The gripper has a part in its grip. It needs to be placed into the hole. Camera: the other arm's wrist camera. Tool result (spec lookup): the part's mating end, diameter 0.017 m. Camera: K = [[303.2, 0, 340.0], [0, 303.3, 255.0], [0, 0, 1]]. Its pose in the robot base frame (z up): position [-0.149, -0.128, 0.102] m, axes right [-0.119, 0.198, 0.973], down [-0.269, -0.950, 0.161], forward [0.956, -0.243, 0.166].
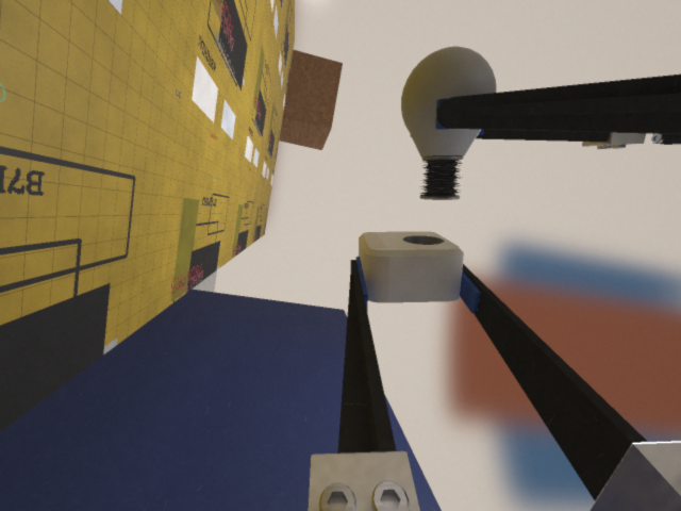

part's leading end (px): (439, 198)
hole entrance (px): (423, 239)
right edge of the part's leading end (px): (458, 198)
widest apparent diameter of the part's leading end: 38 px
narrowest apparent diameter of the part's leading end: 3 px
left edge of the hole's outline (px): (402, 238)
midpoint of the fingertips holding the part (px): (421, 121)
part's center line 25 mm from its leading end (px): (443, 135)
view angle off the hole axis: 77°
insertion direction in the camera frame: [0.01, 0.96, 0.27]
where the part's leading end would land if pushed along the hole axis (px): (436, 240)
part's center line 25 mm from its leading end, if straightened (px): (444, 135)
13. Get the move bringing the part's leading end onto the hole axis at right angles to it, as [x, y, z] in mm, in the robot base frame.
[2.5, -1.0, -4.8]
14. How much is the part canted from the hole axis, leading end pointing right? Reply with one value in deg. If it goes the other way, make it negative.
0
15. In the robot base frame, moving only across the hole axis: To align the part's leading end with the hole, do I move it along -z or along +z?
-z
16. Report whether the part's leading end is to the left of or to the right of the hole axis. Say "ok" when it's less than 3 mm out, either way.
right
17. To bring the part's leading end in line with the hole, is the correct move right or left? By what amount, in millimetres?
5.5 mm left
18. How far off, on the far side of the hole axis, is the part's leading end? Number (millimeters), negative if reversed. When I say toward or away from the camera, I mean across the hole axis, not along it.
-0.3
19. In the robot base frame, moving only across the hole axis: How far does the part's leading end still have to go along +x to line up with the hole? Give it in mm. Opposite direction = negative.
2.5
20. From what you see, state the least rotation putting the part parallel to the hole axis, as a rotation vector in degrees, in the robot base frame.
[0, 0, 1]
